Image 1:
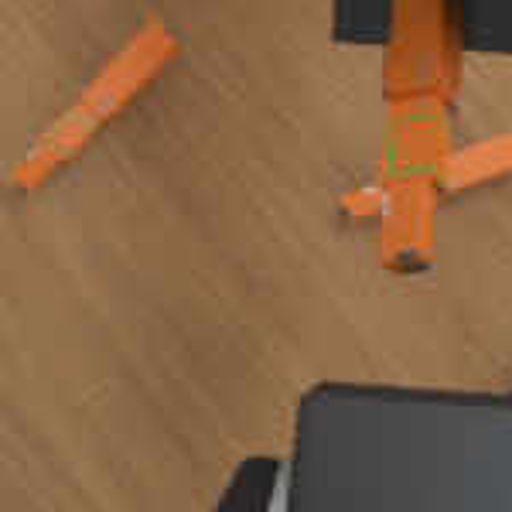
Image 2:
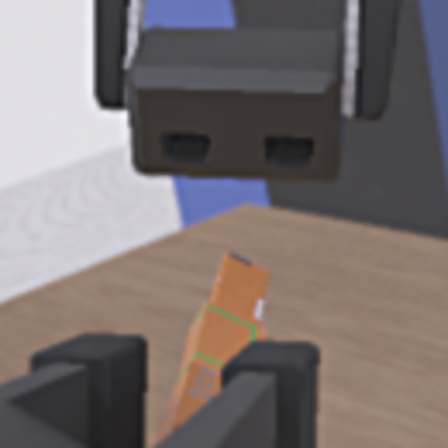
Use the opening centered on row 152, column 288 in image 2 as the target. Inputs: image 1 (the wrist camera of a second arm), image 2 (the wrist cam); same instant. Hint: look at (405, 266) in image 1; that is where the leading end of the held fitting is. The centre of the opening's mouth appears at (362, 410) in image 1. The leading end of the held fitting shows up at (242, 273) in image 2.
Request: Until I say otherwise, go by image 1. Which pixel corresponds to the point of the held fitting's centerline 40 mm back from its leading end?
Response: (425, 42)

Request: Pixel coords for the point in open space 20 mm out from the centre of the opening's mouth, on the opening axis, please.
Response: (373, 265)

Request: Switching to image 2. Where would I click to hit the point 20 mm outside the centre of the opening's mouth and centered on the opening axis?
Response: (274, 225)

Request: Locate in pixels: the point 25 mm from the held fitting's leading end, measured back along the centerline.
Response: (214, 385)

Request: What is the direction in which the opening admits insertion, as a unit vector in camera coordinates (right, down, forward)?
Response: [0.03, -0.64, 0.77]

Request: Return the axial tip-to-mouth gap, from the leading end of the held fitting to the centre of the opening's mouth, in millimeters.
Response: 23 mm

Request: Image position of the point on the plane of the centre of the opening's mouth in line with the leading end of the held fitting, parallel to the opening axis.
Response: (260, 186)

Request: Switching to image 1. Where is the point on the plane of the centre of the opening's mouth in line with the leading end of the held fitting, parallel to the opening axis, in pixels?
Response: (395, 428)

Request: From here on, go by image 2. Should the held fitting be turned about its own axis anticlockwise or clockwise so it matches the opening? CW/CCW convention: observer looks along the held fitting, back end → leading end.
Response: anticlockwise

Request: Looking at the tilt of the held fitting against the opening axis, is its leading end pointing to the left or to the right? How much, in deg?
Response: right, 2°

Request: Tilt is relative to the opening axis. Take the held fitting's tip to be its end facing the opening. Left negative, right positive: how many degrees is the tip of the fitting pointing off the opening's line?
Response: 2°

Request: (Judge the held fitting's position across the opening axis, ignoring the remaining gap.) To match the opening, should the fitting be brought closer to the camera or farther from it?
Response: Closer

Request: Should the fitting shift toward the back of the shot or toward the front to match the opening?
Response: Toward the front

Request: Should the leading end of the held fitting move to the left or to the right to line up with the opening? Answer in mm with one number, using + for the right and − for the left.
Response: 3

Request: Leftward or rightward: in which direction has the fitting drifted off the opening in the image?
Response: Leftward

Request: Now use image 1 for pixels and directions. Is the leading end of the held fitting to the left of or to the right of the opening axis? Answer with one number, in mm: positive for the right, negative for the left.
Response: 5
